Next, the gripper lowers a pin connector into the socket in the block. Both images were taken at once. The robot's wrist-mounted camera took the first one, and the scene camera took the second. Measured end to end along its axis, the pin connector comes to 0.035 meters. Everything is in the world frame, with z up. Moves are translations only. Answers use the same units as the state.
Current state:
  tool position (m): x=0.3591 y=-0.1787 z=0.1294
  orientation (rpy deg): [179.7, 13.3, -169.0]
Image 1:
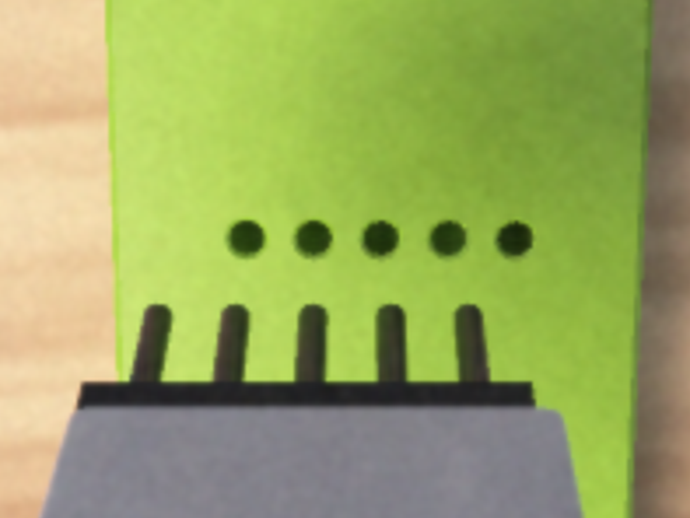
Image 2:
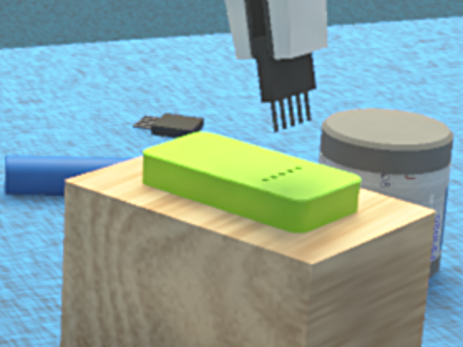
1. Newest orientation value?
[179.7, 13.3, -169.0]
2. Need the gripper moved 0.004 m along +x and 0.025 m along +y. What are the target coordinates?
x=0.3631 y=-0.1537 z=0.1294
